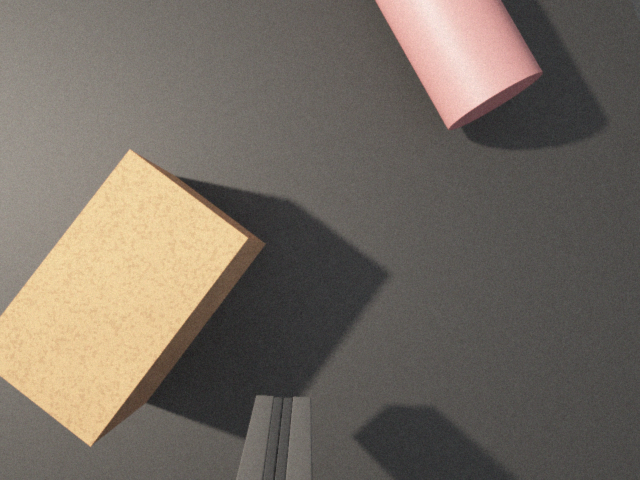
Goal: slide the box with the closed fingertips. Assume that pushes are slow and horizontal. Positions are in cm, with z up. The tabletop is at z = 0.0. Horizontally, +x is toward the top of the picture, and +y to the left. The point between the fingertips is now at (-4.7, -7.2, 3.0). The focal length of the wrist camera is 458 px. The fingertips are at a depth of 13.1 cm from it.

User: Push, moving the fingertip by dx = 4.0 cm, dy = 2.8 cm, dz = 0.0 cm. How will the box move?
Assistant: It slides, and turns counterclockwise by about 25° (seen from above).

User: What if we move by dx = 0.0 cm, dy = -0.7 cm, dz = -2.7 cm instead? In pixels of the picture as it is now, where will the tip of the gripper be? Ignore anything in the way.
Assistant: (312, 390)

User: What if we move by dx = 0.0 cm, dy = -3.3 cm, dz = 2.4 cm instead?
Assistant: (417, 451)
